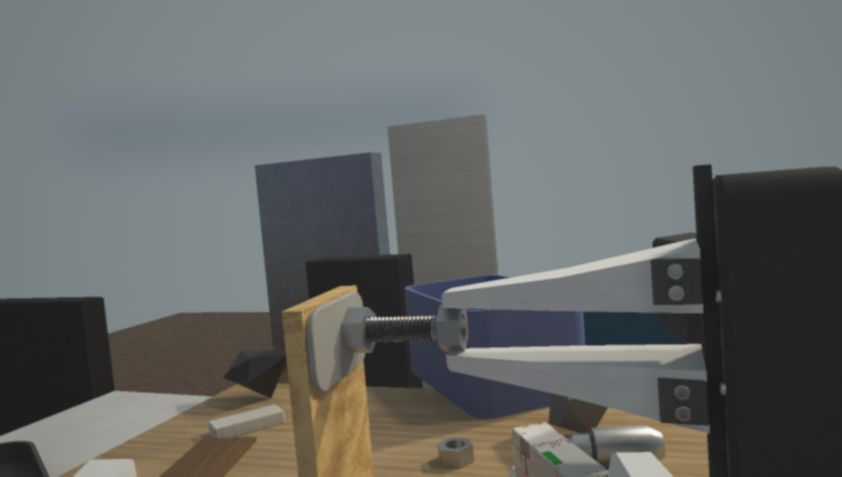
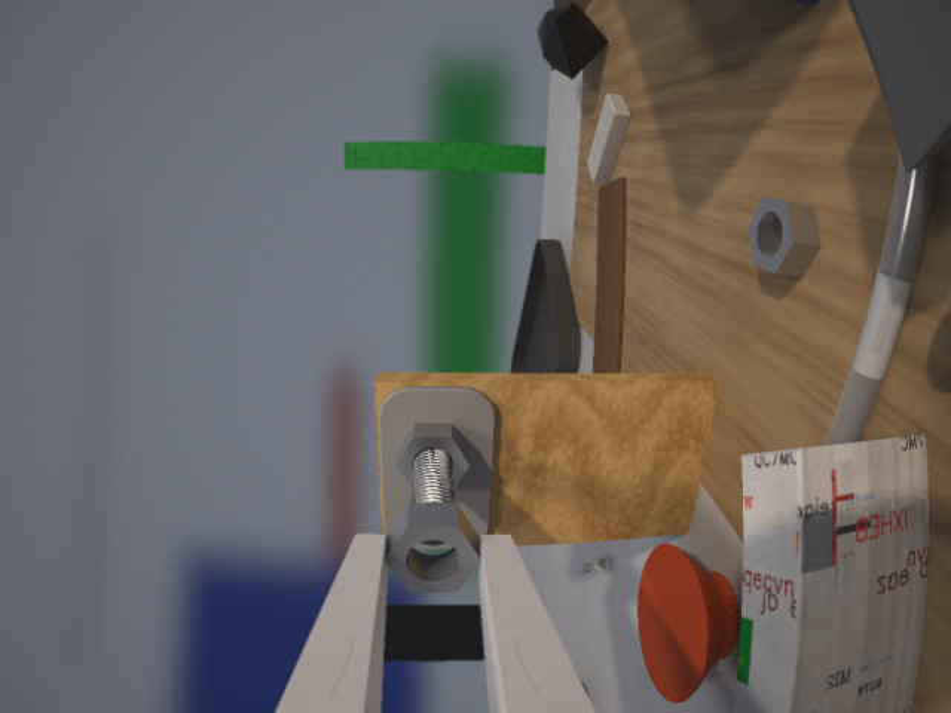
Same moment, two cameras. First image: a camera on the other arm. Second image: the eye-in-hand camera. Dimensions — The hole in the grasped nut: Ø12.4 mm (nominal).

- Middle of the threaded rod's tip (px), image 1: (435, 328)
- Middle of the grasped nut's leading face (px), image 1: (441, 328)
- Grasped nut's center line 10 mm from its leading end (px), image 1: (463, 327)
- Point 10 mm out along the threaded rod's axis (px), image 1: (456, 327)
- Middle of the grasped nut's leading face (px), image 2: (432, 535)
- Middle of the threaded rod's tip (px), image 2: (432, 528)
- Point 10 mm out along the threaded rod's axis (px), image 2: (433, 553)
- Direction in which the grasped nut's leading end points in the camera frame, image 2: [-0.06, -0.28, 0.96]
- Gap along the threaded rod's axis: 3 mm
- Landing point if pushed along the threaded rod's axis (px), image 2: (432, 528)
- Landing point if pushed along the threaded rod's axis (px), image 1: (435, 328)
